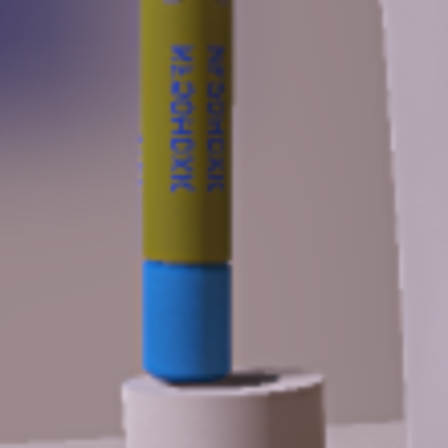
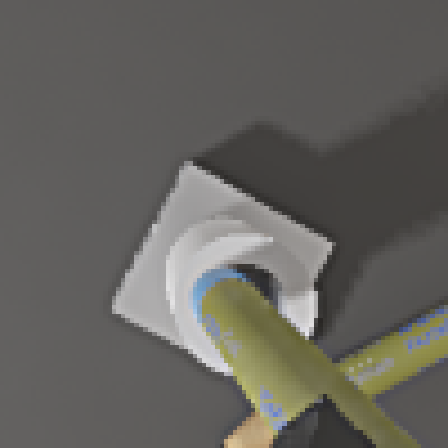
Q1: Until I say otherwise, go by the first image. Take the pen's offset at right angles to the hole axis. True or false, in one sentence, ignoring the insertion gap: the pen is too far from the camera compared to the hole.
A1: True, it is too far from the camera.
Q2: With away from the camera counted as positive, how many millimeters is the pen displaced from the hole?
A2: 1.4 mm
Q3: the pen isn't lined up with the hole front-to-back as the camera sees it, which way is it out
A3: back, away from the camera
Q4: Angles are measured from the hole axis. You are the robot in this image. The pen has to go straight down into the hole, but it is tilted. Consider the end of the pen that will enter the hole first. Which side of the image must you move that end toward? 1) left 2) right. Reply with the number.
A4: 2
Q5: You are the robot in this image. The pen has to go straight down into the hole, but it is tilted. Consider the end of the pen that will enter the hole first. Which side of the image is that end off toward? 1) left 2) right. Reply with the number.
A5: 1
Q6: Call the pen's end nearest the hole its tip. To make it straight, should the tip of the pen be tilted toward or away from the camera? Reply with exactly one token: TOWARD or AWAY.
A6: TOWARD
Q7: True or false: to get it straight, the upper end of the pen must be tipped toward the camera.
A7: False
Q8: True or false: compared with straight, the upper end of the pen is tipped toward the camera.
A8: True
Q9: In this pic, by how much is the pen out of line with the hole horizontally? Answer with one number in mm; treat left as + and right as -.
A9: +4.3 mm
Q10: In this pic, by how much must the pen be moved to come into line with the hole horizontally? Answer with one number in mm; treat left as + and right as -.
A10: -4.3 mm
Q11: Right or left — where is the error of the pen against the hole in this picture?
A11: Left
